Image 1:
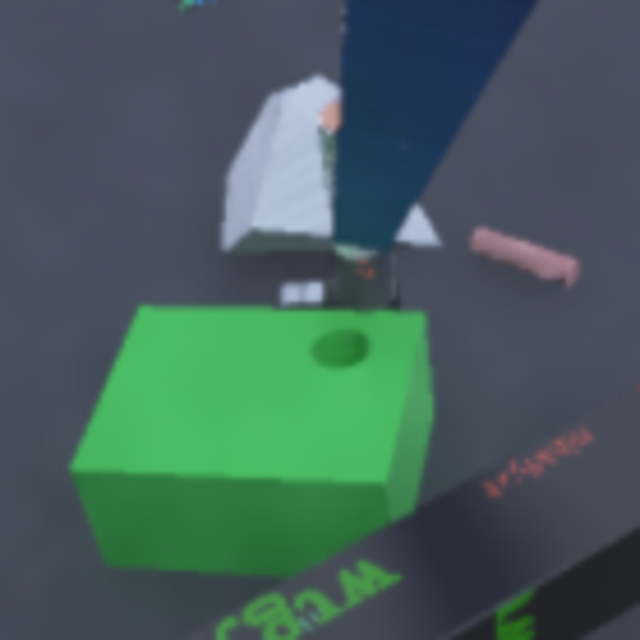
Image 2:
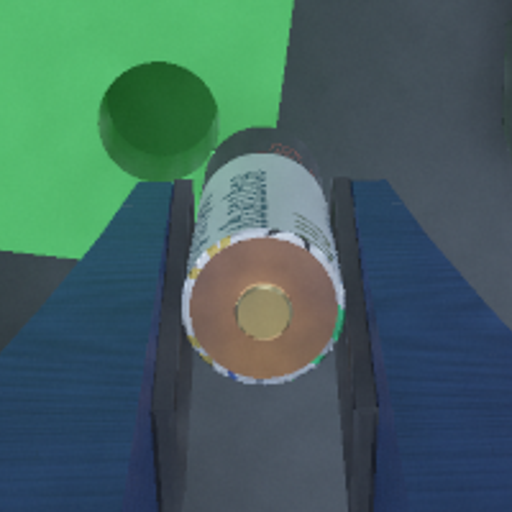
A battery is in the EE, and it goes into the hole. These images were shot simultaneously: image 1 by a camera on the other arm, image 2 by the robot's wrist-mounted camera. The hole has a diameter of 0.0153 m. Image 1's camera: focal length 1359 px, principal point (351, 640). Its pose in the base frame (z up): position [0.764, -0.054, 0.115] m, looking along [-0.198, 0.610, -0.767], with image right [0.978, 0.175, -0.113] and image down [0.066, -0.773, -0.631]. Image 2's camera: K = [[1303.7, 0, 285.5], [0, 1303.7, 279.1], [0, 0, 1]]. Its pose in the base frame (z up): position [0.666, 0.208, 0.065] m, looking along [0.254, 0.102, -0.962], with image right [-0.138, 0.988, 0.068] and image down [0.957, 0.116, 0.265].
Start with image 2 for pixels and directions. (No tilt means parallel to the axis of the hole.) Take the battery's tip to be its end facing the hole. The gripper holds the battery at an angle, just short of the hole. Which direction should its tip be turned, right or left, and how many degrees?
Left, 3 degrees
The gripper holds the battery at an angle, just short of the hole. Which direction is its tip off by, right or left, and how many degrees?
Right, 3 degrees
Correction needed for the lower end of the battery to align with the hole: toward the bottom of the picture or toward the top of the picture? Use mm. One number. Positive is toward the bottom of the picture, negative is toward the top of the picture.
-7
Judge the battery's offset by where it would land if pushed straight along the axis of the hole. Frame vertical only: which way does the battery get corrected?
Toward the top
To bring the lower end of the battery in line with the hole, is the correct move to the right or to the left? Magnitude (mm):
13 mm left
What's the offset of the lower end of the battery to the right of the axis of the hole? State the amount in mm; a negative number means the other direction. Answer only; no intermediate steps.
+13
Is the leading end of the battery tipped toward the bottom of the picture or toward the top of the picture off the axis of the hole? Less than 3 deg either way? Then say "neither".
neither
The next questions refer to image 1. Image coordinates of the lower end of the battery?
(367, 295)
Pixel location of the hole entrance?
(341, 348)
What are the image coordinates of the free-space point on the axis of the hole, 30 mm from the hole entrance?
(325, 244)
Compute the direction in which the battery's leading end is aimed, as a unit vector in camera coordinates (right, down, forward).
[0.09, 0.59, 0.80]
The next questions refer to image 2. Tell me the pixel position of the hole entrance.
(159, 122)
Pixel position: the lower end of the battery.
(262, 183)
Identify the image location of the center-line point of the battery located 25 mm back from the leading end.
(262, 235)
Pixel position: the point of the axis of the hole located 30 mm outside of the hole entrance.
(151, 166)
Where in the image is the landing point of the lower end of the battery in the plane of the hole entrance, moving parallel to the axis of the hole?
(259, 174)
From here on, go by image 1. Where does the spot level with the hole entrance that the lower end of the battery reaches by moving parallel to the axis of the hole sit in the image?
(369, 314)
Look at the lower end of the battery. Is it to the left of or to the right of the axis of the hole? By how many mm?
8 mm right
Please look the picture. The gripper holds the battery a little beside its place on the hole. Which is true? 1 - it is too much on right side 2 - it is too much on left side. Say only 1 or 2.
1
